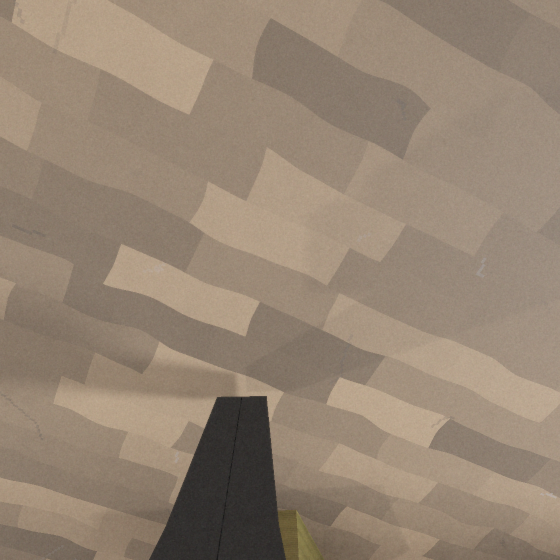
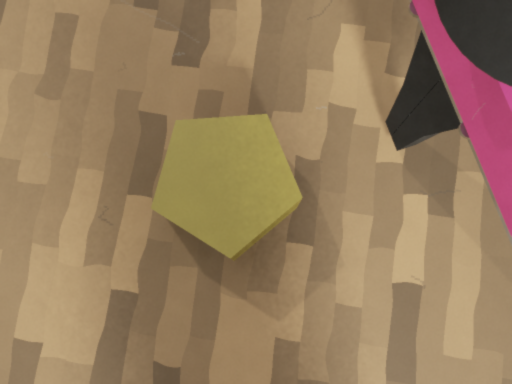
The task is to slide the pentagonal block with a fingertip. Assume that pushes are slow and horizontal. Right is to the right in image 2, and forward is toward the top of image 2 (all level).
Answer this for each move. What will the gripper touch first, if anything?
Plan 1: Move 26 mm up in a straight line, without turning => Nothing
